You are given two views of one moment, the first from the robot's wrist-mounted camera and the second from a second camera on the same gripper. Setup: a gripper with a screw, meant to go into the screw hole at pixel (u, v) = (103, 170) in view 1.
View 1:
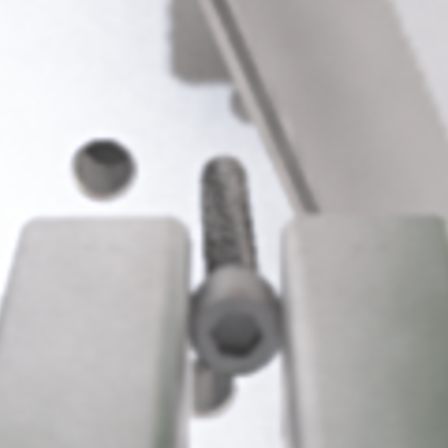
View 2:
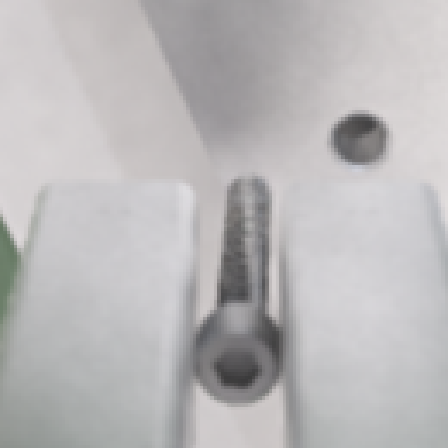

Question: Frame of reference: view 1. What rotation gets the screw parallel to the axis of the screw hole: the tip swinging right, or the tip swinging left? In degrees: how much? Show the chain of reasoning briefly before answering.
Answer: Tip at (223, 176)
20 mm back along its center line: (231, 275)
If it were straight, that would be at (221, 281)
The difference has a component of 9.7 px right
At about 14.38 px/mm, that's 9.7 / 14.38 = 0.7 mm
Its tail end leans asin(0.7 / 20) = 2° that way, so its tip points left
=> Right, 2°
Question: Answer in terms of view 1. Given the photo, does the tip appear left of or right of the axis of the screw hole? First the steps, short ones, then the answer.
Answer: Tip at (223, 176), screw hole at (103, 170)
Gap along the axis ≈ 6.8 mm
Pushed straight in, it lands at (223, 146)
Its miss has a component of 117.2 px right
Scale that way ≈ 12.09 px/mm
Offset = 117.2 / 12.09 = 9.7 mm
=> Right
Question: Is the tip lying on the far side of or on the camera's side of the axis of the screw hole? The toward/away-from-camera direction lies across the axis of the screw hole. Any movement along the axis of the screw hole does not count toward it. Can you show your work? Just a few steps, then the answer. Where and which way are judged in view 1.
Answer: View 1: tip at (223, 176), screw hole at (103, 170)
View 2: tip at (249, 194), screw hole at (360, 142)
Let g be the gap along the axis, d the offset away from view 1's camera, and s the offset to the right in view 1
s ≈ 9.7 mm
In view 1 it looks -1.1 mm out along the axis: 0.36 g + 0.93 d - 0.07 s = -1.1
In view 2 it looks 2.7 mm out along the axis: 0.36 g - 0.9 d - 0.26 s = 2.7
Solving: g = 6.8 mm, d = -3.1 mm
=> Camera's side
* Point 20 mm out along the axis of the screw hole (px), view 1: (85, 269)
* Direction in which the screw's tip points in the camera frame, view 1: [-0.04, -0.17, 0.99]
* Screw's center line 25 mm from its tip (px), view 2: (239, 335)
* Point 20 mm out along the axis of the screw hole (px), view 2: (376, 234)
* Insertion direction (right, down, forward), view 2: [0.00, -0.19, 0.98]
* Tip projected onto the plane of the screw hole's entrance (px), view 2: (249, 164)
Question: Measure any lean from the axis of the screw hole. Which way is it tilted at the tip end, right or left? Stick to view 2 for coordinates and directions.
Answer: right
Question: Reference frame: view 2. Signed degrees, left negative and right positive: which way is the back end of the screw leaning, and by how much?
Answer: -2°
